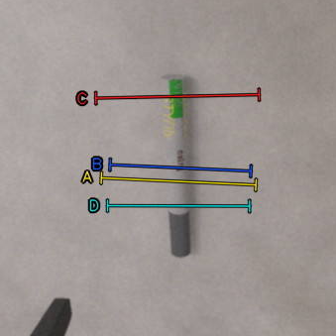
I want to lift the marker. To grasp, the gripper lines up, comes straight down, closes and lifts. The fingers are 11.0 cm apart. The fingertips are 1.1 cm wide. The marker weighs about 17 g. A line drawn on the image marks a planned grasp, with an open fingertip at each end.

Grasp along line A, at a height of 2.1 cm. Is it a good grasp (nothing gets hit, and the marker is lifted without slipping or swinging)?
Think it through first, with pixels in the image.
Open fingertips: [101, 177] and [255, 184]
Way in: clear.
Between the pads: nothing. They close 0.5 cm short of it.
Answer: No
